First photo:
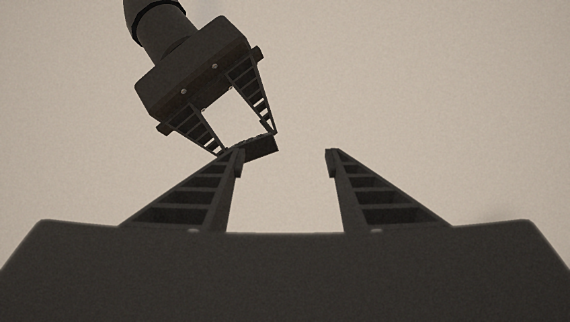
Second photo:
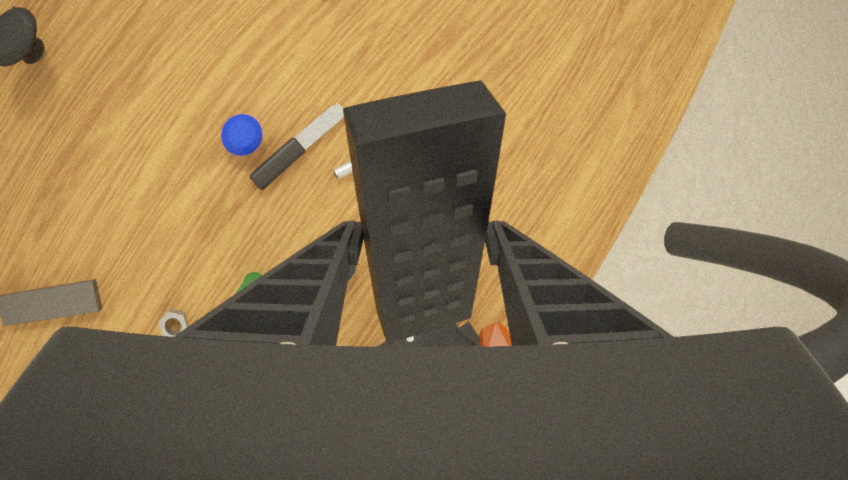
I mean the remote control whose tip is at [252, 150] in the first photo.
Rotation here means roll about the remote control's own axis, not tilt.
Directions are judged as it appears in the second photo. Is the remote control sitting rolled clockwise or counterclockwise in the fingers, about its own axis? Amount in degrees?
19 degrees counterclockwise
